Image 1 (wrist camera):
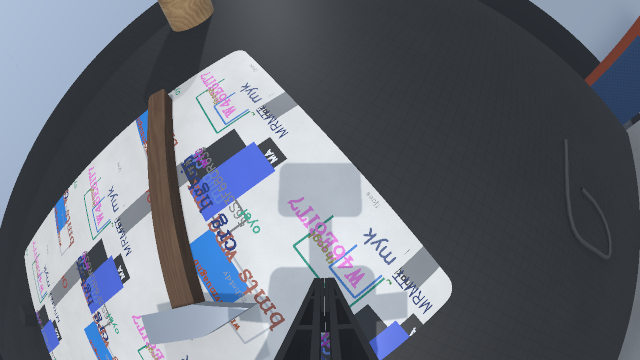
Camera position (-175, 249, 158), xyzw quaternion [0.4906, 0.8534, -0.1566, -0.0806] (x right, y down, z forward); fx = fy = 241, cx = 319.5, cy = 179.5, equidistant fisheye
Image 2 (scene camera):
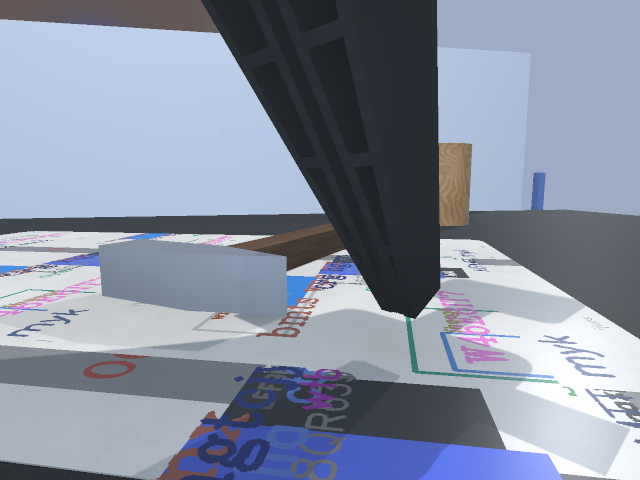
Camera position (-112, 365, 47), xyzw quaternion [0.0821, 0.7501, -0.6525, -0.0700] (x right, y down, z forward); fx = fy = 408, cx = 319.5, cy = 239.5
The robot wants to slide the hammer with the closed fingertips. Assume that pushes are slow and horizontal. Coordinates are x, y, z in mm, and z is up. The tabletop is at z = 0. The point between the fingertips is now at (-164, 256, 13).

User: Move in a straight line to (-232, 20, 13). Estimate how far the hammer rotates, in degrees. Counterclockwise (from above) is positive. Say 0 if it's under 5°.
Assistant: 0
